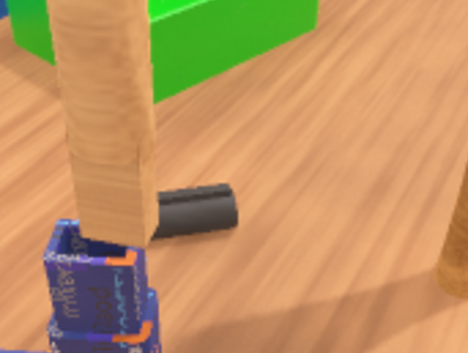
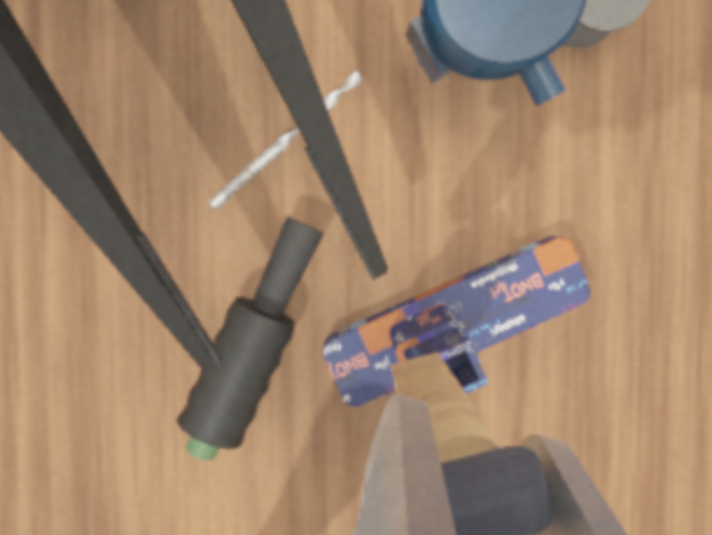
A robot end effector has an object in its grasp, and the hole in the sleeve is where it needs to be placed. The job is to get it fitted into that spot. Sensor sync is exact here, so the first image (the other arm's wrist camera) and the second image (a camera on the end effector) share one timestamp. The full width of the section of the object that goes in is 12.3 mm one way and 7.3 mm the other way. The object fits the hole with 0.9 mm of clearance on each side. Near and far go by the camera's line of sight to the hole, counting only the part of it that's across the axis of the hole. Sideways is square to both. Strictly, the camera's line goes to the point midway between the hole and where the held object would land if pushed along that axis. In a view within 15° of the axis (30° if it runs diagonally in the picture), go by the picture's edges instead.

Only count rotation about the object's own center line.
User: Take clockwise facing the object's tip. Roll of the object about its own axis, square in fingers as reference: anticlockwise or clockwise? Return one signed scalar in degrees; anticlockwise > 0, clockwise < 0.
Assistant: -31

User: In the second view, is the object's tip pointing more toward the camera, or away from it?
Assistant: Away
